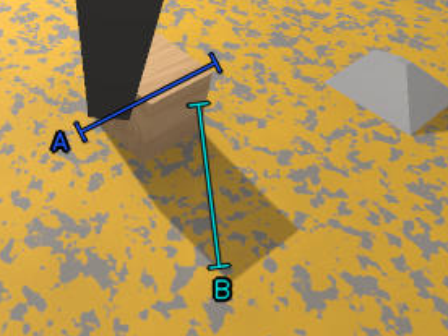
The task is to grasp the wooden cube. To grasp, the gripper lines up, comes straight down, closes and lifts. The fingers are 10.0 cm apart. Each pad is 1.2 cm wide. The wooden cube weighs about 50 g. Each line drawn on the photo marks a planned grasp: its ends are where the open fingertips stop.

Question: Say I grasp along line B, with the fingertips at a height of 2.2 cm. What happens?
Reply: A finger hits the wooden cube on the way in.
